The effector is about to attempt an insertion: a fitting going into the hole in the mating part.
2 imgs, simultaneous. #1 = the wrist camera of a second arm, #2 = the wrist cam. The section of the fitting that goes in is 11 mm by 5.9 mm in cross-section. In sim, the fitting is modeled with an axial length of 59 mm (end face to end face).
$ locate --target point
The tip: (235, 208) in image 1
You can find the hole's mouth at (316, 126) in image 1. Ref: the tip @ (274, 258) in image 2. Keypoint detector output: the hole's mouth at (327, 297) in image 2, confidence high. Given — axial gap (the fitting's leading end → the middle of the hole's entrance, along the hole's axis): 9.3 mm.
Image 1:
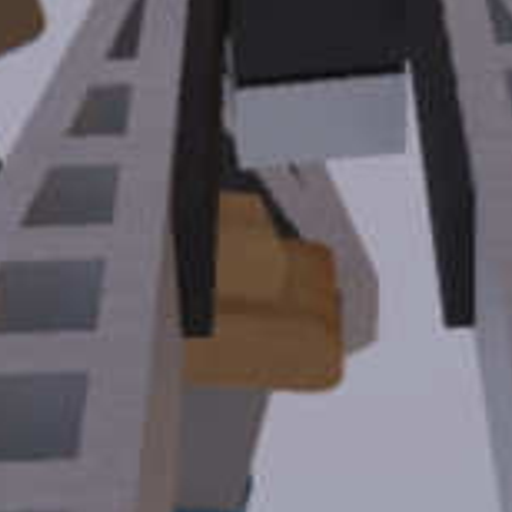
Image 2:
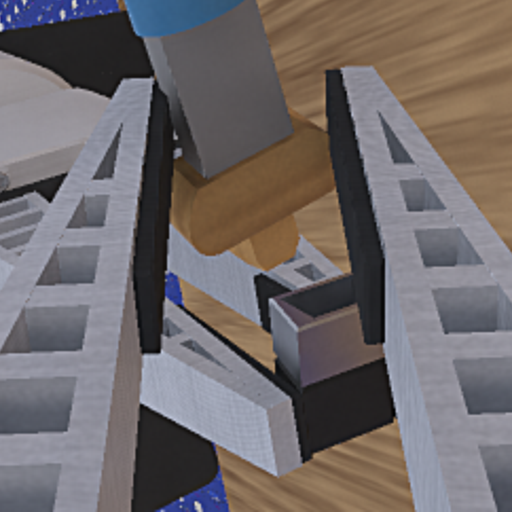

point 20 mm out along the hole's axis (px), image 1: (319, 272)
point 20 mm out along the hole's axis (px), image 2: (318, 180)
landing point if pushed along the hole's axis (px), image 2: (279, 312)
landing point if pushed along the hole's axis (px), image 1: (231, 137)
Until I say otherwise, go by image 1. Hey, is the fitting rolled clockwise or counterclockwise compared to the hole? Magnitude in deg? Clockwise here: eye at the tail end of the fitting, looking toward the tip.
counterclockwise, 4 degrees
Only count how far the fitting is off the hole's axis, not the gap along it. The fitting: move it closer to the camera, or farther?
Farther
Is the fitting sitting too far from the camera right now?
No
